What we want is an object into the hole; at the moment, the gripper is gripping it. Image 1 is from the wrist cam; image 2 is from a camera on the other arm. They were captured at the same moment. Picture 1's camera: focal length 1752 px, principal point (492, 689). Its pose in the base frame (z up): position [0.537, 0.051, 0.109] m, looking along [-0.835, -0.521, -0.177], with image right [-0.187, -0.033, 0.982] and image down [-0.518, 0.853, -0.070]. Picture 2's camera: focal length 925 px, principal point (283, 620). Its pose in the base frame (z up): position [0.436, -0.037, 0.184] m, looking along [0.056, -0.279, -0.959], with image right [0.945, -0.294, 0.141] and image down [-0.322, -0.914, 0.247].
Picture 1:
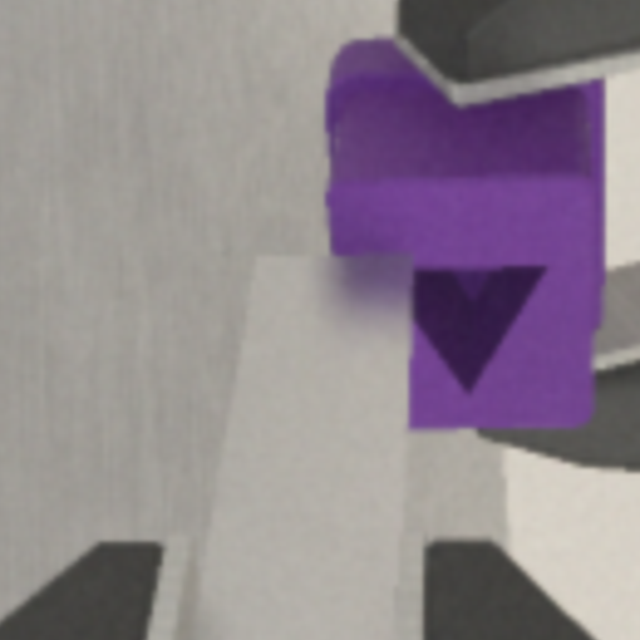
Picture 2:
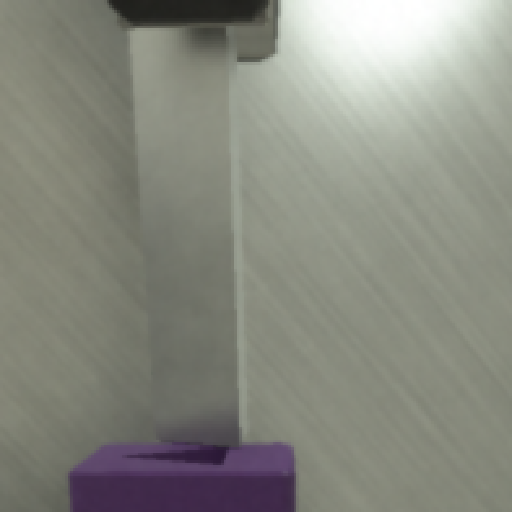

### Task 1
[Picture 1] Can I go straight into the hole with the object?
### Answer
Not yet. Roll the object 2° anticlockwise, as seen from its rear end. Move the object 10.0 mm to the right. Then guide it straight in.
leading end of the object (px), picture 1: (337, 293)
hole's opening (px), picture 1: (464, 312)
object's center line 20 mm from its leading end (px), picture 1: (323, 439)
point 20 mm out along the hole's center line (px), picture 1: (457, 456)
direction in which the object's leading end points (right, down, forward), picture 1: [-0.02, -0.67, 0.74]
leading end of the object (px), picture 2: (214, 441)
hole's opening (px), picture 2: (189, 455)
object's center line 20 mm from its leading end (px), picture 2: (206, 257)
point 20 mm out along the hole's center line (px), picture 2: (182, 254)
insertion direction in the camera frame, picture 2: [0.00, 0.95, 0.32]
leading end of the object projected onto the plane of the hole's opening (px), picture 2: (214, 442)
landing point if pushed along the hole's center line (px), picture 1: (337, 292)

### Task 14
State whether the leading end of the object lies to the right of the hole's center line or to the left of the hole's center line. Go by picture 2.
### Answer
right

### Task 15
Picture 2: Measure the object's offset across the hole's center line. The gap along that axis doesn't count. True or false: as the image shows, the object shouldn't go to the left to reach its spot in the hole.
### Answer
False
